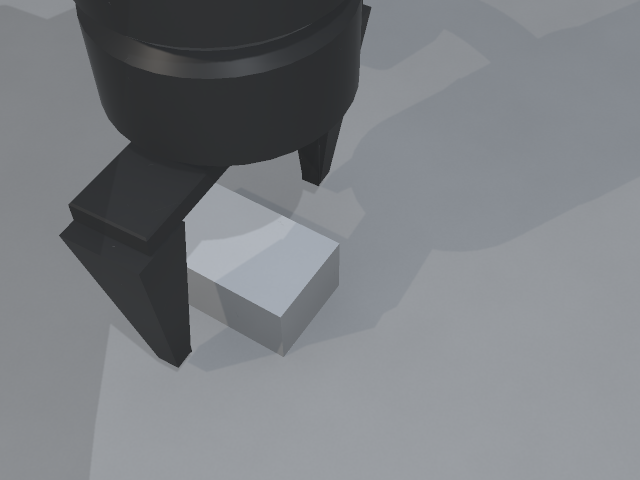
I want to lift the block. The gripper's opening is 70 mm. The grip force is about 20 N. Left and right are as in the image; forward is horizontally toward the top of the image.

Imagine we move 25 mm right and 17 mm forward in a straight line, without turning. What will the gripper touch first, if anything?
The block
